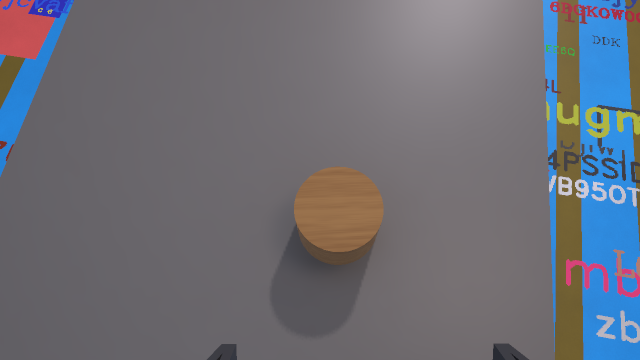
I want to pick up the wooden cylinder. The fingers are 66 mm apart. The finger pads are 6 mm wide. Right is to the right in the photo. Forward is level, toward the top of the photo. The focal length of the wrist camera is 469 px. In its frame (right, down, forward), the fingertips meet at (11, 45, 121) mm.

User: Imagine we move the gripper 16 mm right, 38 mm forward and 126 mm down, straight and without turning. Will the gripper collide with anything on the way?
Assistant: No.
